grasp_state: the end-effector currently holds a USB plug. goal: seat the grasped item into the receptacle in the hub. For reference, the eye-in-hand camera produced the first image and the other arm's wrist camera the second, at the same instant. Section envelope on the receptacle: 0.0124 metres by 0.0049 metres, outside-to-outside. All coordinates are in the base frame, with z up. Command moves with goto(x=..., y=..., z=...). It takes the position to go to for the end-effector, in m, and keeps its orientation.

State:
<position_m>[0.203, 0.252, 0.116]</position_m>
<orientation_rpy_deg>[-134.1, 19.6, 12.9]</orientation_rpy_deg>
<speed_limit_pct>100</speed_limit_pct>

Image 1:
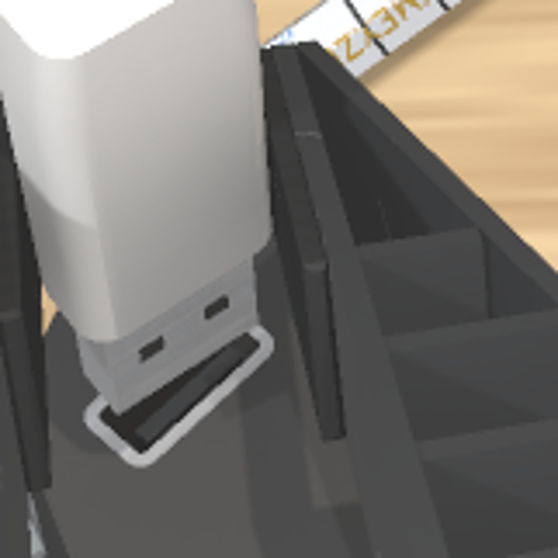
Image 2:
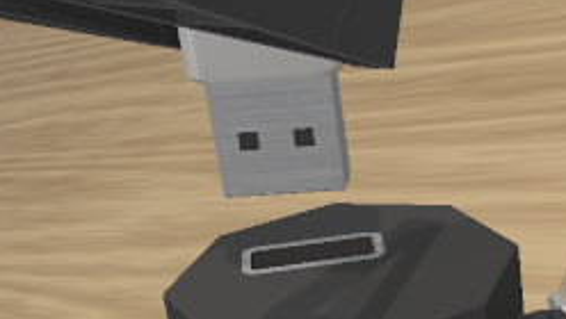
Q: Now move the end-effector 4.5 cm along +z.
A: goto(x=0.203, y=0.252, z=0.161)
